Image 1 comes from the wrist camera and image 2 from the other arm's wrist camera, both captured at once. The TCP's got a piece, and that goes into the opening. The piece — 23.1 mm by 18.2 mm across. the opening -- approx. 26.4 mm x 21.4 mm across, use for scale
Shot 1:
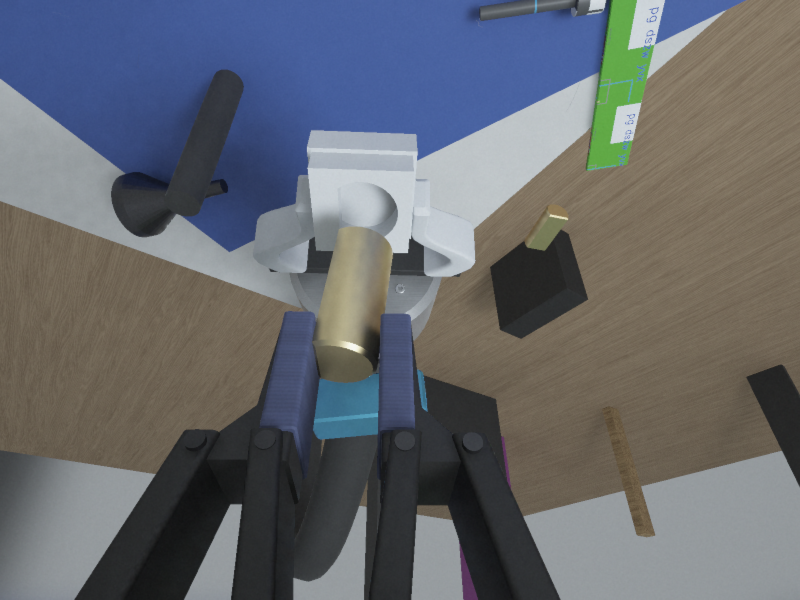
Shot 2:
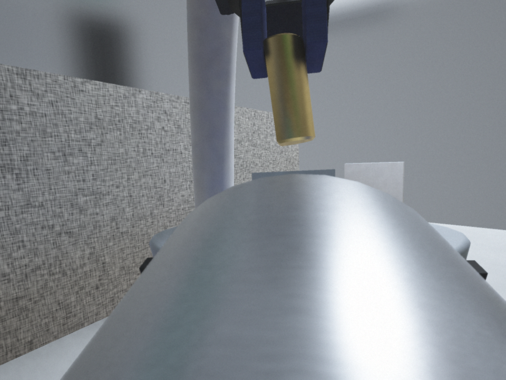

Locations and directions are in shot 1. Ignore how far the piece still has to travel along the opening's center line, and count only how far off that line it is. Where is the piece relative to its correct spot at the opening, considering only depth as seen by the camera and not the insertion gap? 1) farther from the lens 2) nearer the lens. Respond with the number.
1

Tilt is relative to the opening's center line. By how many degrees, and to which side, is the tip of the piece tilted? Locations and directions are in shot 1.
5° to the right

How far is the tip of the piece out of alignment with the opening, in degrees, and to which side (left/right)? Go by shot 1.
5 degrees, right

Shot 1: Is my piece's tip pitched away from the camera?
No.

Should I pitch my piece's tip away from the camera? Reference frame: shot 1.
Yes.

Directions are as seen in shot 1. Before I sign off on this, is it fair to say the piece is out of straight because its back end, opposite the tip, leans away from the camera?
Yes
